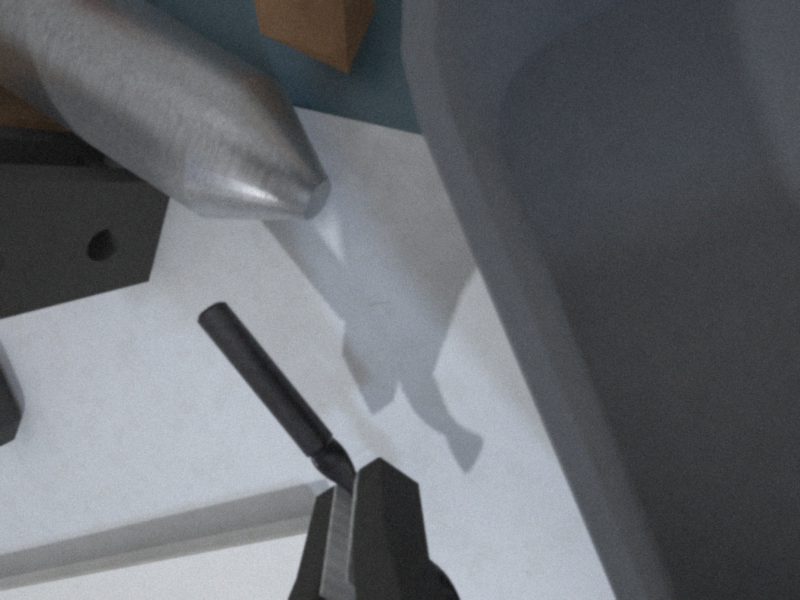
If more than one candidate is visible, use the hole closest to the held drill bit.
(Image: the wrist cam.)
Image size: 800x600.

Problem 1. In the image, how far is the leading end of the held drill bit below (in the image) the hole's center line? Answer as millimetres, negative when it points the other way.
0.6
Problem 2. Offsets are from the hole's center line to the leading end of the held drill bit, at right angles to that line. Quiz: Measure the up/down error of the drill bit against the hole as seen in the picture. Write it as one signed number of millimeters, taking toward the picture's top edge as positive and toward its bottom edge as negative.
-0.6 mm
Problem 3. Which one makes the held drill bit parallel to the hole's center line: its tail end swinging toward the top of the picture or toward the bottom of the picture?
Up
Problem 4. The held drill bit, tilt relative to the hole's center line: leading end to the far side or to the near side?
Near side
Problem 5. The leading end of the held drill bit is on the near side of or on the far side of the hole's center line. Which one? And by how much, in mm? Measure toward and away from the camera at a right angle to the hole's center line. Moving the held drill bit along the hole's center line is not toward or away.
0.9 mm to the near side
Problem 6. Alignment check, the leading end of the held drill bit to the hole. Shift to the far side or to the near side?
Far side
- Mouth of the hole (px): (103, 245)
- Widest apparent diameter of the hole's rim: 38 px
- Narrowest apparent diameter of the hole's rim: 27 px
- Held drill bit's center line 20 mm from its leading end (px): (270, 383)
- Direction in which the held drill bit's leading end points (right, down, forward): [-0.63, -0.78, -0.01]
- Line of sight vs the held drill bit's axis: 78°
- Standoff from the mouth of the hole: 29.5 mm
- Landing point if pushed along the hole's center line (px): (99, 246)
